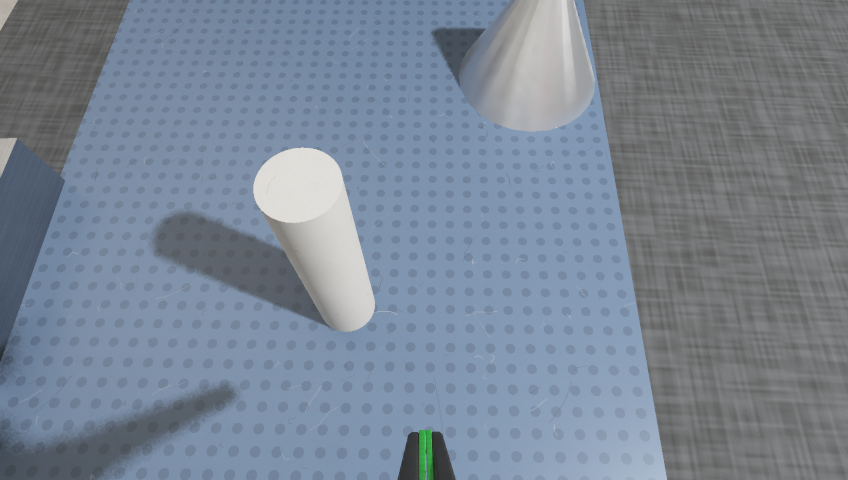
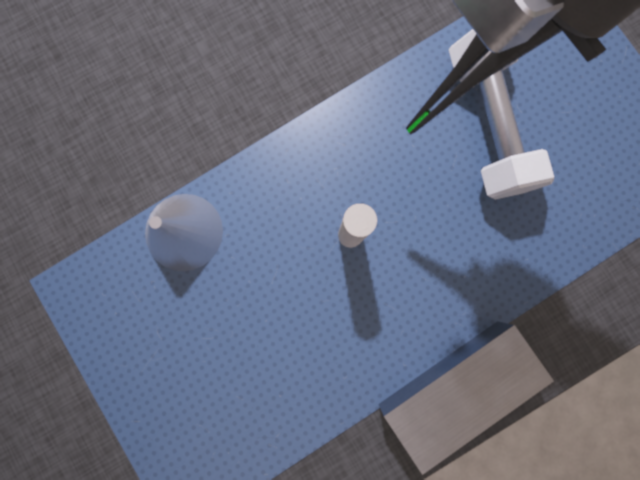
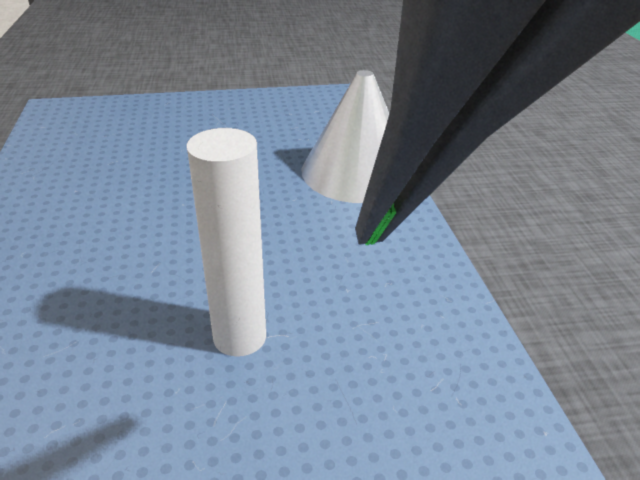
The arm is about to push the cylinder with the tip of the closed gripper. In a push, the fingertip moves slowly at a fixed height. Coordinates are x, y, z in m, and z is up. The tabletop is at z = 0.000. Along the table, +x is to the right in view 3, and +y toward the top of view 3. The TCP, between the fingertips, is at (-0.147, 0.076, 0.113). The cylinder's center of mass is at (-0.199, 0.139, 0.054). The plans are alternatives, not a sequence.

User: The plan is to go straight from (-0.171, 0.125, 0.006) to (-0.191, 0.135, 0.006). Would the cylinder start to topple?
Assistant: No.

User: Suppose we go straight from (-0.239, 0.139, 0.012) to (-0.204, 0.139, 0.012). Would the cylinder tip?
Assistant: No
